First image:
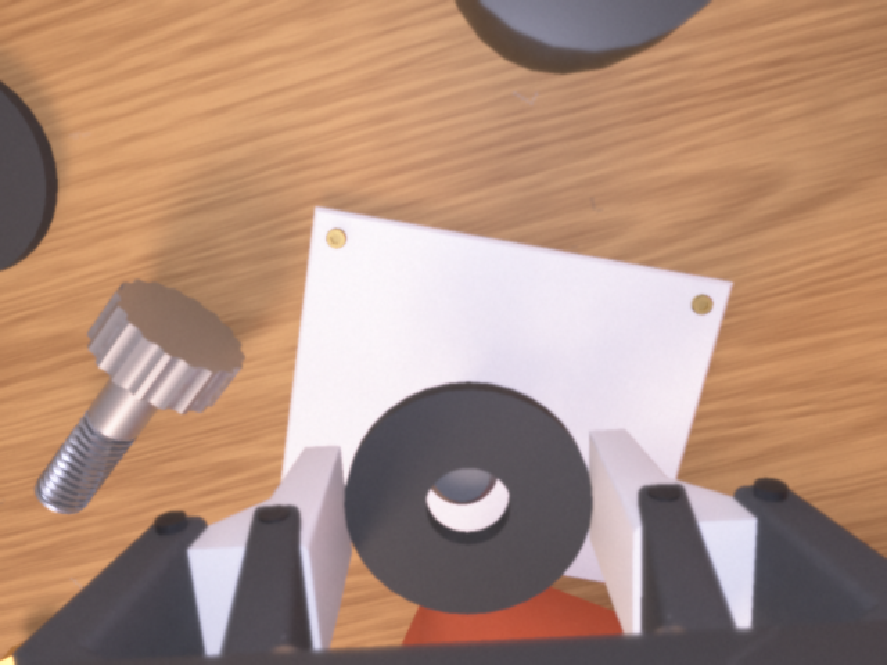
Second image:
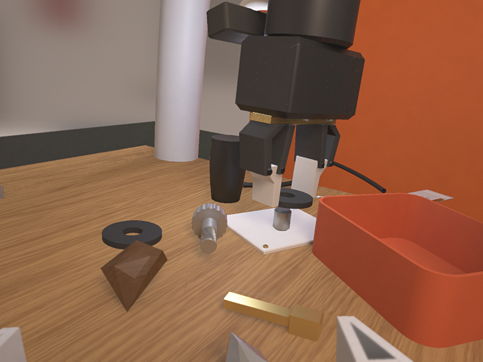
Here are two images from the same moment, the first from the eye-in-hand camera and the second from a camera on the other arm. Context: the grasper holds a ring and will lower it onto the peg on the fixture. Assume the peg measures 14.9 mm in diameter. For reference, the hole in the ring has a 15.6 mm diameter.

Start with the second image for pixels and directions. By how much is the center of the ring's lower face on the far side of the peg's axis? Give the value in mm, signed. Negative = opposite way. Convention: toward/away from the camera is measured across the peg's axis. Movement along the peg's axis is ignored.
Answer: 1

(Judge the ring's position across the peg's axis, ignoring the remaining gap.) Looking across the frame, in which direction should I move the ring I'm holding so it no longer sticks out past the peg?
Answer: To the left.

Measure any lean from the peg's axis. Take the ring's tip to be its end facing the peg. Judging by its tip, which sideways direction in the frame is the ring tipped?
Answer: Left

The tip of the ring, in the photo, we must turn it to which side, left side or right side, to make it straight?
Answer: right

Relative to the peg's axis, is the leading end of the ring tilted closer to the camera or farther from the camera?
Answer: Closer

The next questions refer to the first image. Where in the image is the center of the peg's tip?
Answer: [461, 475]

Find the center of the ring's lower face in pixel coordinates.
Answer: [467, 494]

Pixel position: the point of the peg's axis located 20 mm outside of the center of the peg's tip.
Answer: [458, 528]

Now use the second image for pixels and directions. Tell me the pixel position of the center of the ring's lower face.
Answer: [285, 200]

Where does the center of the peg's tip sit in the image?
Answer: [283, 208]

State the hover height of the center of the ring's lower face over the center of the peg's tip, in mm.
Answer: 7 mm

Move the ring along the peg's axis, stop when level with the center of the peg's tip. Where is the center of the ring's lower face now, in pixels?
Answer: [284, 208]

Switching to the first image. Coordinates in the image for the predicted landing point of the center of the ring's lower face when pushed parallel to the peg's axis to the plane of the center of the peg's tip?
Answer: [468, 476]
